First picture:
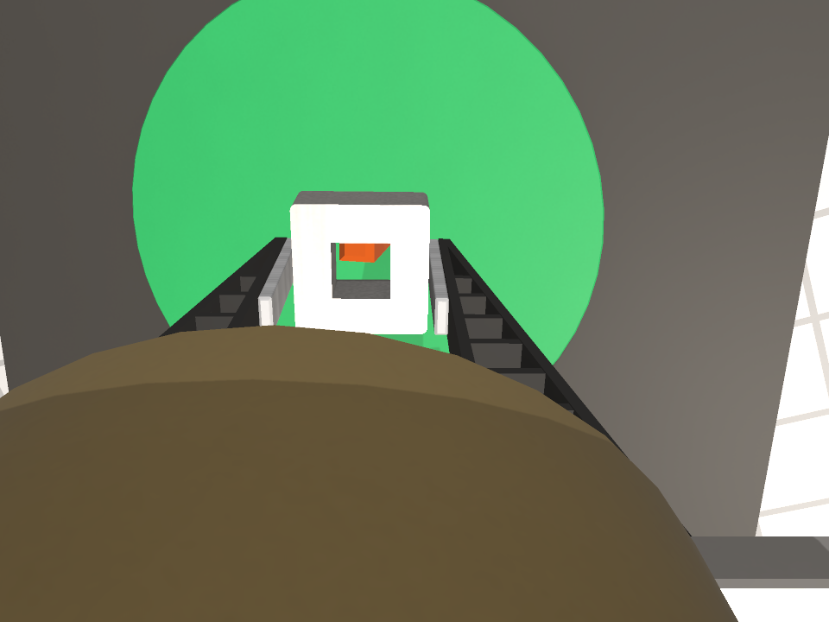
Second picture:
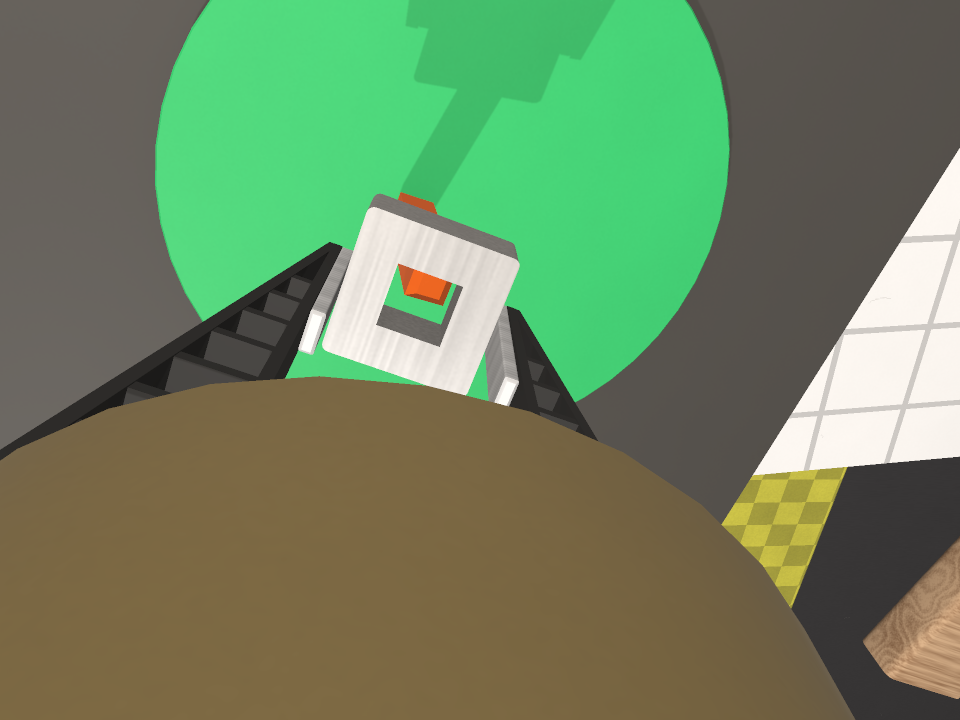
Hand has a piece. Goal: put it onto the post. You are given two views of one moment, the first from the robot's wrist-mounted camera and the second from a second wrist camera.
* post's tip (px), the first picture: (354, 245)
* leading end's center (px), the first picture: (363, 253)
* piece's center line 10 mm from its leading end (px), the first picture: (361, 267)
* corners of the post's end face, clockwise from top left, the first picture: (344, 234), (365, 235), (365, 256), (344, 255)
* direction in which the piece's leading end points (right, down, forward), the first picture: [-0.02, -0.37, 0.93]
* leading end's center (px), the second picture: (422, 285)
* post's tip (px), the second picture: (431, 286)
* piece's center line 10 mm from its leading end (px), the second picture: (419, 301)
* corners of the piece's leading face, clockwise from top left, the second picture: (375, 191), (517, 244), (464, 373), (329, 326)
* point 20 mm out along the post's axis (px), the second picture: (444, 330)
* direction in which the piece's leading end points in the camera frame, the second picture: [-0.02, -0.37, 0.93]
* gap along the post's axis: 4 mm
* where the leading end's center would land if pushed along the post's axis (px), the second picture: (420, 278)
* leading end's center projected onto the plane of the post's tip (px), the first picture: (366, 250)
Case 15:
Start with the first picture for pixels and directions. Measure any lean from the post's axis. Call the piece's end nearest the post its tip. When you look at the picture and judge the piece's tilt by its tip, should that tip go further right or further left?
The tip should go further right.
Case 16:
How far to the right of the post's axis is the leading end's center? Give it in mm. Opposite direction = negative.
3
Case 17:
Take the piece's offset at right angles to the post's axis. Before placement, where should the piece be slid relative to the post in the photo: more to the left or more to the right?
It should be slid more to the left.
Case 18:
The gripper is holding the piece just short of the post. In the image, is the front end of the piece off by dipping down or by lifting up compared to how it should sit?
up
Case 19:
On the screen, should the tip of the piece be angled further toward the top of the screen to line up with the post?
No
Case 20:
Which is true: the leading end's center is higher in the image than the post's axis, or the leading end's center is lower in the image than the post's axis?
lower
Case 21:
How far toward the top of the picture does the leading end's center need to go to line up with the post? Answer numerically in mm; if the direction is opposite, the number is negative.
1
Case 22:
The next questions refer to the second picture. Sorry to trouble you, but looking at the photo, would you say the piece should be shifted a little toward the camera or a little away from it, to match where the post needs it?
away
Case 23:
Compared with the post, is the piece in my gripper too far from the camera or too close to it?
It's too close to the camera.
